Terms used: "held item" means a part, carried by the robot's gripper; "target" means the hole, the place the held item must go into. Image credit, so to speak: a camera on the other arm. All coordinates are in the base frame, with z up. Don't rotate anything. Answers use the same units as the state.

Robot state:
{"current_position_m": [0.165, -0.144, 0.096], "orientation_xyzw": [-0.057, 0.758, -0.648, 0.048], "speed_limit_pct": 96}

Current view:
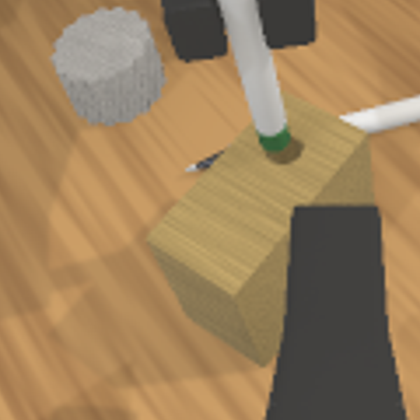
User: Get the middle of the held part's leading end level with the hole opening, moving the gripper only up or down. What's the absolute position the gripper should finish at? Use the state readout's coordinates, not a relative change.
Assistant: [0.165, -0.144, 0.095]
